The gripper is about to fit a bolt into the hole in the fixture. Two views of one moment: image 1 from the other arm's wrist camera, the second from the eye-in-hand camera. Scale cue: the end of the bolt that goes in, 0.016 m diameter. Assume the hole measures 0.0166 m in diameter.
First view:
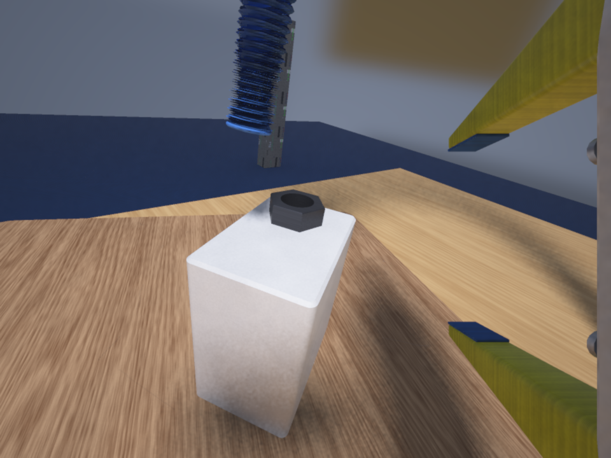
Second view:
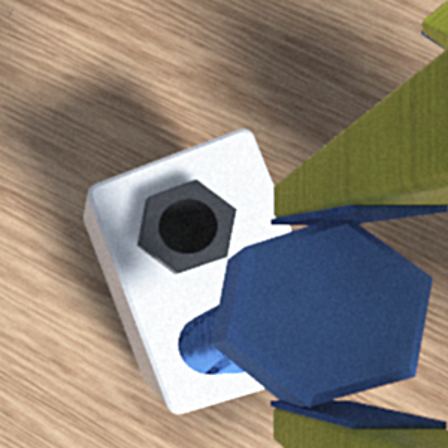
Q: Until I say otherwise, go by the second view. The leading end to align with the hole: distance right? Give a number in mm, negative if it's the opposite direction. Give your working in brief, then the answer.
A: Leading end at (208, 345), hole at (187, 226)
Gap along the axis ≈ 34.4 mm
Pushed straight in, it lands at (189, 337)
Its miss has a component of 1.5 px right
Scale that way ≈ 3.6 px/mm
Offset = 1.5 / 3.6 = 0.4 mm
Answer: -0.4

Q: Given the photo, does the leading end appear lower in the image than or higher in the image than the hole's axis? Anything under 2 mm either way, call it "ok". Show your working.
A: Leading end at (208, 345), hole at (187, 226)
Gap along the axis ≈ 34.4 mm
Pushed straight in, it lands at (189, 337)
Its miss has a component of 111.2 px down in the image
Scale that way ≈ 3.35 px/mm
Offset = 111.2 / 3.35 = 33.2 mm
Answer: Lower

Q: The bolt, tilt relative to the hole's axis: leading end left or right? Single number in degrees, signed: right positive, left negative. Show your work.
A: Leading end at (208, 345)
50 mm back along its center line: (257, 330)
If it were straight, that would be at (252, 361)
The difference has a component of 5.0 px right
At about 5.61 px/mm, that's 5.0 / 5.61 = 0.9 mm
Its back end leans asin(0.9 / 50) = 1° that way, so its leading end points left
Answer: -1

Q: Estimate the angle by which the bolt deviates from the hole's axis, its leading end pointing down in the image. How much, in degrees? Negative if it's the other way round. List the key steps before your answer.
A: Leading end at (208, 345)
50 mm back along its center line: (257, 330)
If it were straight, that would be at (252, 361)
The difference has a component of 31.1 px up in the image
At about 5.11 px/mm, that's 31.1 / 5.11 = 6.1 mm
Its back end leans asin(6.1 / 50) = 7° that way, so its leading end points down in the image
Answer: +7

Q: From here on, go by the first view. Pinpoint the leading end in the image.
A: (248, 129)

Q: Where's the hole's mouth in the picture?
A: (297, 200)

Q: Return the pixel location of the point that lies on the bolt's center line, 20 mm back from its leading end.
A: (258, 63)

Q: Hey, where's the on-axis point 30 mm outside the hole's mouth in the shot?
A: (306, 137)

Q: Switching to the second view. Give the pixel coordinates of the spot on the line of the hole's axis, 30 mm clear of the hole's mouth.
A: (204, 217)

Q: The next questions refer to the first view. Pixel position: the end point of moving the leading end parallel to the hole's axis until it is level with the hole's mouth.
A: (244, 218)

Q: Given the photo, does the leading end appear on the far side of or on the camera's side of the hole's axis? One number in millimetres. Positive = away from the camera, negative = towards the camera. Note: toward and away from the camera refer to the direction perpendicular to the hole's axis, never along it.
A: -24.7

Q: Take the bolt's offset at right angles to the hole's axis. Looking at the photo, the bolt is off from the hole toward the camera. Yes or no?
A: Yes
